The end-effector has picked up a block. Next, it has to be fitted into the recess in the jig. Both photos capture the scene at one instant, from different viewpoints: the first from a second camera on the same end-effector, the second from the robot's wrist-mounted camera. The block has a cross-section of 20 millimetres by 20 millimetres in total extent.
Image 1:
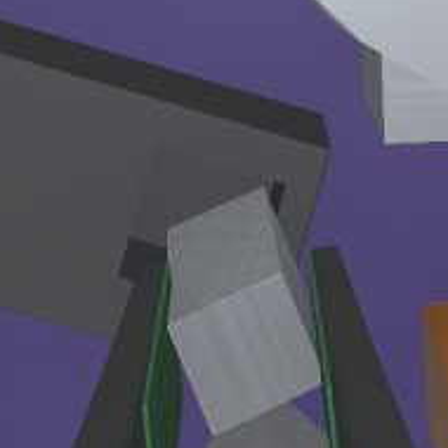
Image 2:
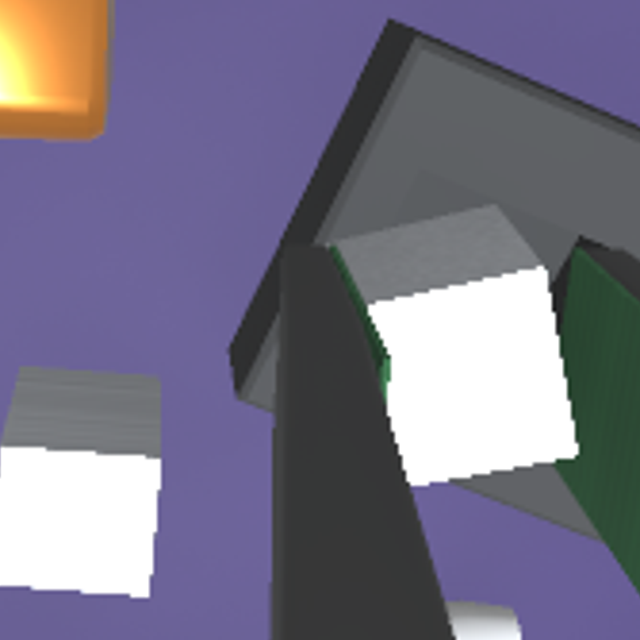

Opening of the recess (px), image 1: [201, 230]
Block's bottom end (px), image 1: [235, 253]
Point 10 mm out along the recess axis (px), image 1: [198, 263]
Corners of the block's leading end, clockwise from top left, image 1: [168, 228], [263, 185], [301, 276], [206, 320]
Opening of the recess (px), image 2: [468, 311]
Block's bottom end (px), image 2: [423, 304]
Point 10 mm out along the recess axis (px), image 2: [491, 343]
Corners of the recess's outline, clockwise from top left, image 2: [420, 168], [626, 254], [512, 442], [318, 365]
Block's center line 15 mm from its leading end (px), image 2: [442, 350]
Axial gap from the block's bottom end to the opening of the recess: 4 mm
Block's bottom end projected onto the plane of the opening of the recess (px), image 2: [416, 292]
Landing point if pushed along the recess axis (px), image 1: [235, 239]

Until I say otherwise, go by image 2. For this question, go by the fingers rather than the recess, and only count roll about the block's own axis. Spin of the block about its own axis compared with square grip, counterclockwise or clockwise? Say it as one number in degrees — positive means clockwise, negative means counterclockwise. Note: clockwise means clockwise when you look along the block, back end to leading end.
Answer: -16

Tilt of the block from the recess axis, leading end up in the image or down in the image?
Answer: Down

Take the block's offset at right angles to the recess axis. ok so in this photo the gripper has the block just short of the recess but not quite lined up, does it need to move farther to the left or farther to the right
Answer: farther to the right

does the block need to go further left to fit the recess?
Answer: no

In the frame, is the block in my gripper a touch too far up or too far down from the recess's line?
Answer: up

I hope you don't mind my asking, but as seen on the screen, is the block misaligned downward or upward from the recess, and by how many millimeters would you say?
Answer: Upward, 2 mm

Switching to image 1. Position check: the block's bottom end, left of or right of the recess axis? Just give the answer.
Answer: Right

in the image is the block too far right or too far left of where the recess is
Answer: too far right
